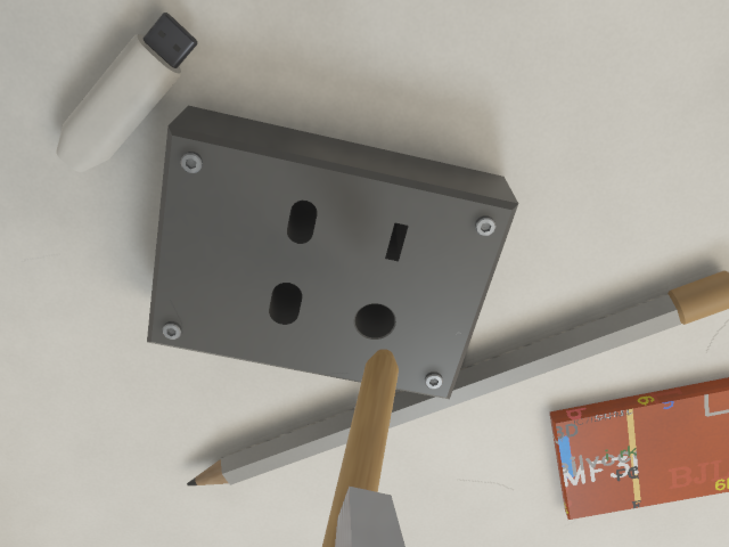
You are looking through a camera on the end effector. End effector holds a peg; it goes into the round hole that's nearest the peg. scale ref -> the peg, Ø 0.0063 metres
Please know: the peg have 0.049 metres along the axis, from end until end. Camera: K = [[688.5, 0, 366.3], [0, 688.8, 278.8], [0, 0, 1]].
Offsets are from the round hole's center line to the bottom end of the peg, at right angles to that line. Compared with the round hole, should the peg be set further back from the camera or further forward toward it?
Further back

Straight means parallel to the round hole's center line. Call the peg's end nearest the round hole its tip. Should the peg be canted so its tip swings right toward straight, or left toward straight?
Left

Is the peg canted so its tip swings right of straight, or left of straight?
Right

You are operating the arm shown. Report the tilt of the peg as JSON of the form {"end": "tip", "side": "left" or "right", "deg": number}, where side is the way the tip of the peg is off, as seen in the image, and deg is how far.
{"end": "tip", "side": "right", "deg": 8.7}

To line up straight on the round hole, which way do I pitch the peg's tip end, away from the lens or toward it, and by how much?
Away from the lens, 4.5°

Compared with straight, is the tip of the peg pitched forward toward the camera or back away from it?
The tip is pitched forward toward the camera.

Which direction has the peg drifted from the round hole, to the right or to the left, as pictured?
It has drifted to the right.

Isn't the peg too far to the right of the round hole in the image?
Yes

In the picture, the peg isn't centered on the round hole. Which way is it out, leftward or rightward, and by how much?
Rightward, 1.7 mm
